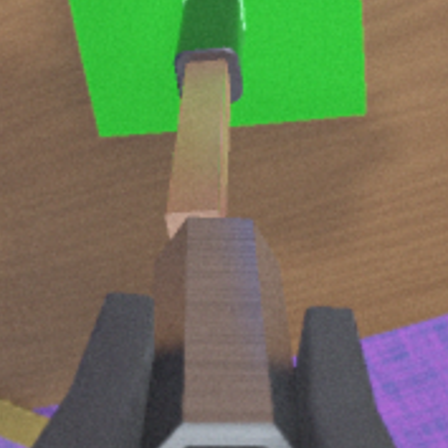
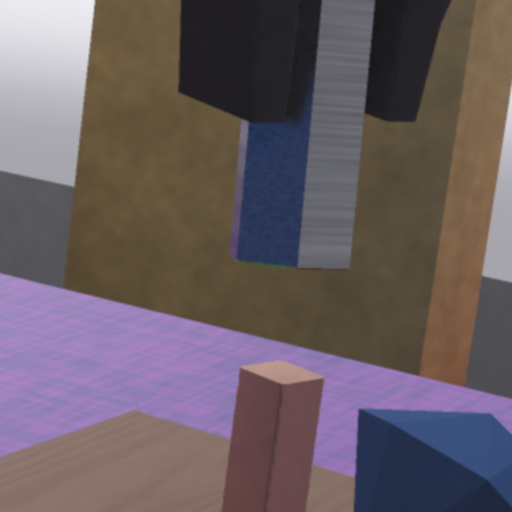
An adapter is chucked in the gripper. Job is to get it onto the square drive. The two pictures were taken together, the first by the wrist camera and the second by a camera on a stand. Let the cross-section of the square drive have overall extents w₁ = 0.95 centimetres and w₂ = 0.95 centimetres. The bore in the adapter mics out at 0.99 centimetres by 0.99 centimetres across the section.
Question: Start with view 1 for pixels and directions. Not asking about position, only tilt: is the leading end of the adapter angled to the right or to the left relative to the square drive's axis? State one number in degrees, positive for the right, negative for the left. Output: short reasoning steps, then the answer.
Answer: Leading end at (217, 261)
30 mm back along its center line: (221, 394)
If it were straight, that would be at (209, 412)
The difference has a component of 10.7 px to the right
At about 7.68 px/mm, that's 10.7 / 7.68 = 1.4 mm
Its back end leans asin(1.4 / 30) = 3° that way, so its leading end points to the left
Answer: -3

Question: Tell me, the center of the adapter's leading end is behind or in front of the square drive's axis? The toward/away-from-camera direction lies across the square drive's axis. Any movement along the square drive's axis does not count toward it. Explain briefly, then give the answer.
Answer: View 1: leading end at (217, 261), square drive at (195, 232)
View 2: leading end at (288, 263), square drive at (282, 372)
Let g be the gap along the axis, d the offset away from view 1's camera, and s the offset to the right in view 1
s ≈ 4.0 mm
In view 1 it looks 4.4 mm out along the axis: 0.66 g + 0.75 d - 0.02 s = 4.4
In view 2 it looks 16.7 mm out along the axis: 0.96 g - 0.21 d + 0.17 s = 16.7
Solving: g = 15.1 mm, d = -7.3 mm
Answer: In front

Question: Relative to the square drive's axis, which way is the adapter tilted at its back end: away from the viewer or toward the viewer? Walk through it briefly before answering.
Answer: If it were straight, the adapter would be seen about 43° from end-on
It's seen about 36° from end-on
Its back end leans 43 - 36 = 7° toward the viewer, so its leading end points away from the viewer
Answer: Toward

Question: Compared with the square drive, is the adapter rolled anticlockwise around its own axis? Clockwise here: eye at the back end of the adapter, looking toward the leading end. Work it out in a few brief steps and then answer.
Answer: Across its leading end, its midline runs from (158, 259) to (275, 263)
Matched to the square drive, that would run from (158, 267) to (275, 255)
So it's rolled about 10° clockwise
Answer: No

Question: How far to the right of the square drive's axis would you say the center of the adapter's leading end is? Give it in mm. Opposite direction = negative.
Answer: +4.0

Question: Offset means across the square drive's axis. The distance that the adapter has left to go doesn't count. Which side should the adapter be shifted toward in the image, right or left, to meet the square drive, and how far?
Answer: Left, 4.0 mm

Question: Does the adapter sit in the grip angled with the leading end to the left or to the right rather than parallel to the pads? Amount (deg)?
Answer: 4 degrees left

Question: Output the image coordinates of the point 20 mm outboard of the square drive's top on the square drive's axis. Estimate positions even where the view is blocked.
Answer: (188, 313)

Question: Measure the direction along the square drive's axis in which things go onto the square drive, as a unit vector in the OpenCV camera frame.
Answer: [0.03, -0.45, 0.89]

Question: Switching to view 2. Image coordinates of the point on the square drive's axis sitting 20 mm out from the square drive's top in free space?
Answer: (299, 243)

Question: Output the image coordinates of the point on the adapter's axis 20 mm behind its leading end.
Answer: (300, 132)

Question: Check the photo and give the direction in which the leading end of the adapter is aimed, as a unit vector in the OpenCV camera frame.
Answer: [-0.08, 0.99, 0.10]

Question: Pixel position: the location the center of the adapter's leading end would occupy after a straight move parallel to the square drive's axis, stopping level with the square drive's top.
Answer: (275, 357)

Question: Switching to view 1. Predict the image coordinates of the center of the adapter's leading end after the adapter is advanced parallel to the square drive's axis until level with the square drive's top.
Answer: (220, 202)

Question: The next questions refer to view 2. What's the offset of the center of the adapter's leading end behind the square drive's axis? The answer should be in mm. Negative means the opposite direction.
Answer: +8.1

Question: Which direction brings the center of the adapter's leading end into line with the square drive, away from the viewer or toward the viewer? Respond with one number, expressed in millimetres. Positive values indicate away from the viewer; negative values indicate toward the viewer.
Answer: -8.1
